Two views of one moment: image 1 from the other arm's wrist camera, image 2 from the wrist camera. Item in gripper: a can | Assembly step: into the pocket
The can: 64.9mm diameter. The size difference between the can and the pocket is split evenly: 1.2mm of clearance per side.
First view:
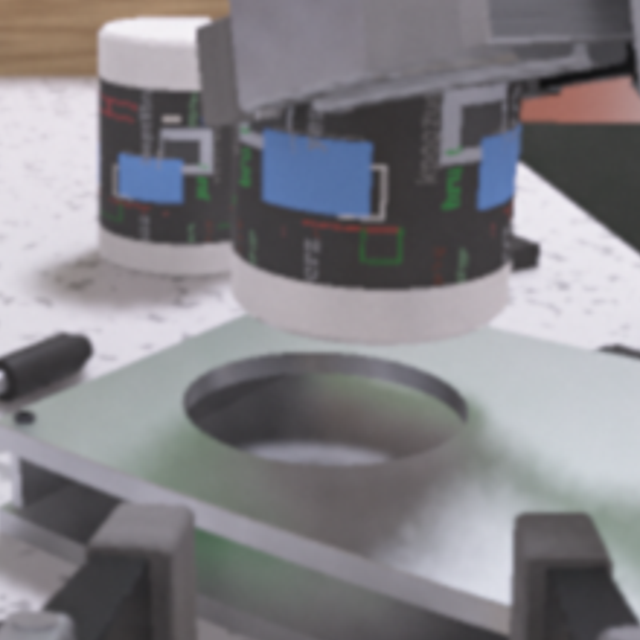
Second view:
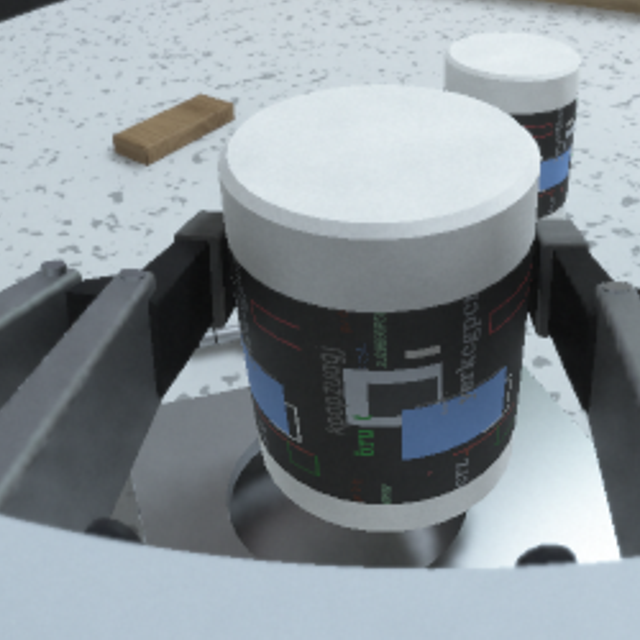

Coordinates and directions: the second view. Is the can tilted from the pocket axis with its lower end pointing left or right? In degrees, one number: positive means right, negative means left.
0.8

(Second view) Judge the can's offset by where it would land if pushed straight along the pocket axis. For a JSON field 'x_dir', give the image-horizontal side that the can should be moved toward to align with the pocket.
left

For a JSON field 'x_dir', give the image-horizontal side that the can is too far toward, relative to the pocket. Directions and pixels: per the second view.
right
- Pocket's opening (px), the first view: (325, 402)
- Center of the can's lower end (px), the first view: (369, 298)
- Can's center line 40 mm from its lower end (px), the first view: (376, 131)
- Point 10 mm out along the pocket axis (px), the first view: (327, 363)
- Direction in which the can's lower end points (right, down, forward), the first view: [-0.05, 0.97, 0.23]
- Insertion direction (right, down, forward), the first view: [-0.06, 0.97, 0.22]
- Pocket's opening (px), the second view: (346, 491)
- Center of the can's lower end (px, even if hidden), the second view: (387, 437)
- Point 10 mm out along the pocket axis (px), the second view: (345, 469)
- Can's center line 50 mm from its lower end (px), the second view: (382, 290)
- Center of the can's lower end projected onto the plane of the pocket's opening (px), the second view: (387, 491)
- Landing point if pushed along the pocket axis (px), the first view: (364, 393)
